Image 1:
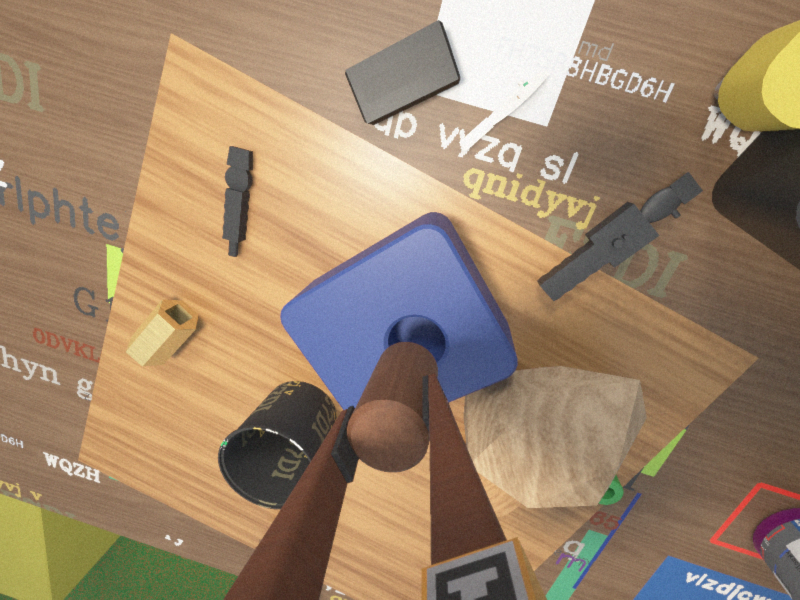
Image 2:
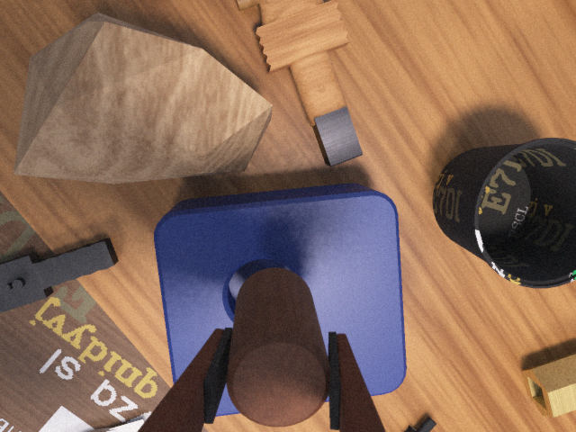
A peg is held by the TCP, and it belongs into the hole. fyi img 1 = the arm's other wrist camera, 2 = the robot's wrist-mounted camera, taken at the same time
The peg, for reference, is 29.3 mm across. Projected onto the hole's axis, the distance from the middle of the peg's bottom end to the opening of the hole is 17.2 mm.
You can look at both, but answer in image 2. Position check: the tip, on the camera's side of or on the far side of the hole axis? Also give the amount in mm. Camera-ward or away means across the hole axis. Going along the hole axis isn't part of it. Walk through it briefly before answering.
Image 2: tip at x=274, y=302, hole at x=263, y=295
Image 1: tip at x=408, y=368, hole at x=416, y=345
Let g be the gap along the axis, d the offset away from image 2's camera, and s the offset to the right in image 2
s ≈ 3.9 mm
In image 2 it looks 3.0 mm out along the axis: 0.31 g + 0.95 d - 0.03 s = 3.0
In image 1 it looks 11.9 mm out along the axis: 0.47 g - 0.61 d + 0.64 s = 11.9
Solving: g = 17.0 mm, d = -2.3 mm
Answer: Camera's side, 2.3 mm

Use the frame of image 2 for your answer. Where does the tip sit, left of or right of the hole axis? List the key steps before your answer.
Tip at x=274, y=302, hole at x=263, y=295
Gap along the axis ≈ 17.2 mm
Pushed straight in, it lands at x=272, y=289
Its miss has a component of 9.3 px right
Scale that way ≈ 2.39 px/mm
Offset = 9.3 / 2.39 = 3.9 mm
Answer: Right

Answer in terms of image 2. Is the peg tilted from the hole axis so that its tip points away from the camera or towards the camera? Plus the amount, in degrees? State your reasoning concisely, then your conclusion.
If it were straight, the peg would be seen about 19° from end-on
It's seen about 23° from end-on
Its tail end leans 23 - 19 = 4° away from the camera, so its tip points towards the camera
Answer: Towards, 4 degrees

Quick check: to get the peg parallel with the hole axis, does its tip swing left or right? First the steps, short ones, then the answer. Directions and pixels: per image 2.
Tip at x=274, y=302
50 mm back along its center line: x=278, y=370
If it were straight, that would be at x=285, y=357
The difference has a component of 8.4 px left
At about 3.49 px/mm, that's 8.4 / 3.49 = 2.4 mm
Its tail end leans asin(2.4 / 50) = 3° that way, so its tip points right
Answer: Left
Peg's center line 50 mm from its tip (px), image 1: x=390, y=428
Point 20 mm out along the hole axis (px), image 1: x=411, y=364
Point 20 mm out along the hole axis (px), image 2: x=265, y=311
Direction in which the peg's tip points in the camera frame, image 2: [-0.05, -0.23, 0.97]
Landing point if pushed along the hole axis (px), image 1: x=412, y=351

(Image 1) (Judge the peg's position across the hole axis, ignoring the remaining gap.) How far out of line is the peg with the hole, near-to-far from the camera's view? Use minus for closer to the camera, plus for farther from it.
+4.3 mm

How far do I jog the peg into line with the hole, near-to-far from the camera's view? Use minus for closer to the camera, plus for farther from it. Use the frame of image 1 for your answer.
-4.3 mm
